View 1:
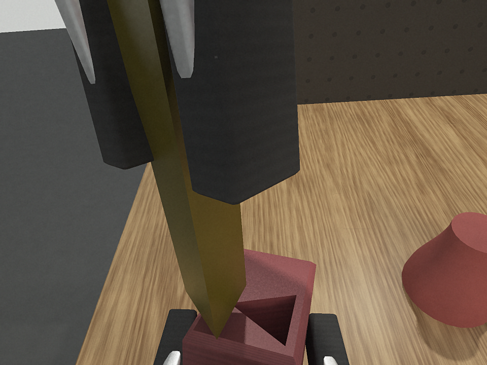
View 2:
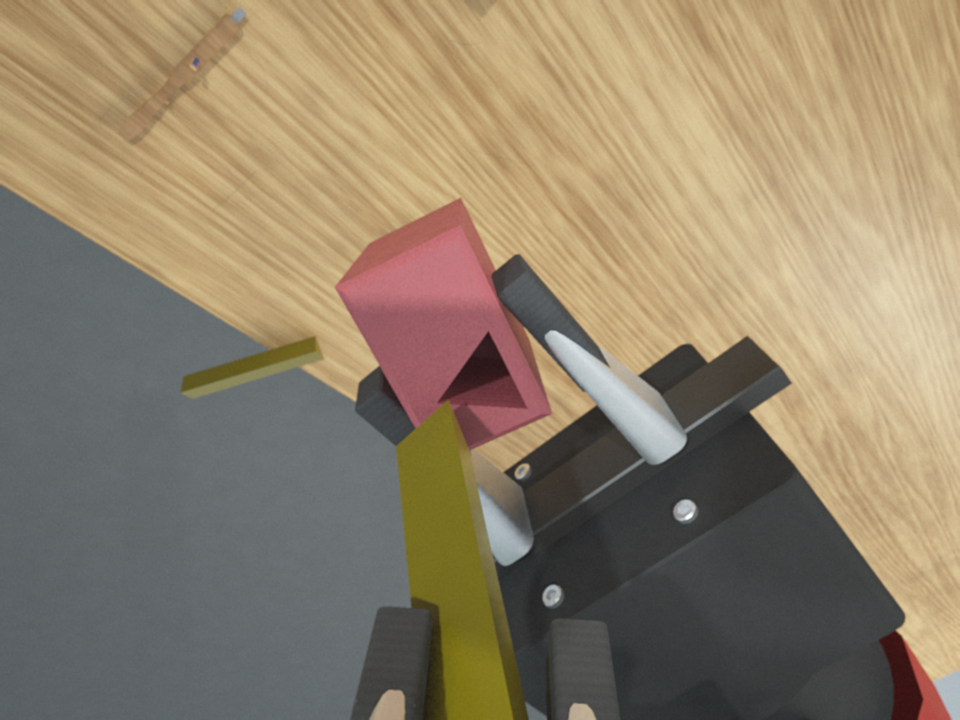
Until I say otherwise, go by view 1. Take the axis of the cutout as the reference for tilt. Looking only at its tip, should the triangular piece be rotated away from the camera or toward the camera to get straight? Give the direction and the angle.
Toward the camera, 19°
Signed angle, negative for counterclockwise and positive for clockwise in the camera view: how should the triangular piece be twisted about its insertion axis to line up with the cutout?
-9°
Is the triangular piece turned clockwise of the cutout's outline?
Yes.
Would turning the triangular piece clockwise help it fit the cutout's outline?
No.
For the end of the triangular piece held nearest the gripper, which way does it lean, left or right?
left
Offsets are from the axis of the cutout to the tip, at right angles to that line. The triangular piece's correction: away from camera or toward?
Away from the camera.
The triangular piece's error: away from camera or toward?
Toward the camera.
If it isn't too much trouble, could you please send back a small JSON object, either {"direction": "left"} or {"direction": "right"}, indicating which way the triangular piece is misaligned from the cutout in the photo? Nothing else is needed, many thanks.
{"direction": "left"}
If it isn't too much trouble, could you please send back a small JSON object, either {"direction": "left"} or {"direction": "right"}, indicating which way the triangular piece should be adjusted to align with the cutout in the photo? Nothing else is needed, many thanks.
{"direction": "right"}
